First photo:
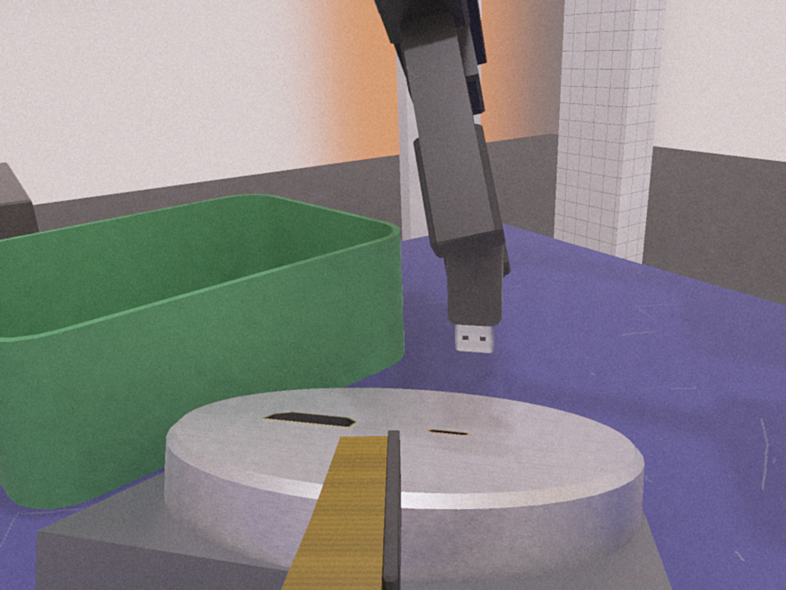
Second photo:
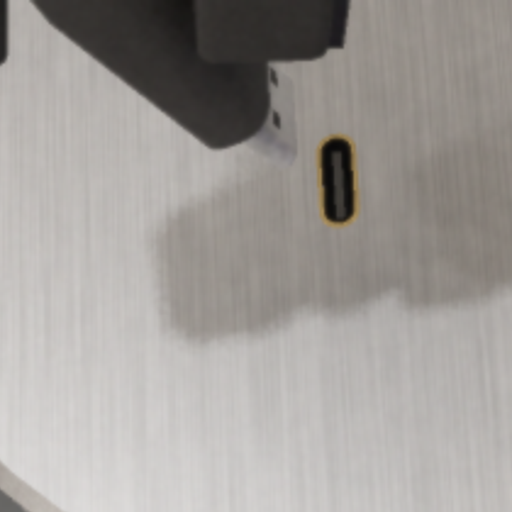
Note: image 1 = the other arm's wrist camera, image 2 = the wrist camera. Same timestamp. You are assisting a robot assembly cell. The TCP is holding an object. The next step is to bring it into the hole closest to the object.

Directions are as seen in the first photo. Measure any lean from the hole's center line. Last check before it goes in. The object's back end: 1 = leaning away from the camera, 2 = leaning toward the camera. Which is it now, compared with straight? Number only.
2
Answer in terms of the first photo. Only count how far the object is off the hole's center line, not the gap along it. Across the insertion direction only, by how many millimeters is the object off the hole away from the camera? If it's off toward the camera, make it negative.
-3 mm
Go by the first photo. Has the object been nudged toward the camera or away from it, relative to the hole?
Toward it
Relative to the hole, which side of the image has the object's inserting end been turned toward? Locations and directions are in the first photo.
Right
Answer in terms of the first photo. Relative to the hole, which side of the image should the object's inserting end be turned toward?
Left
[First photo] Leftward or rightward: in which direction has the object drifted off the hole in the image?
Rightward
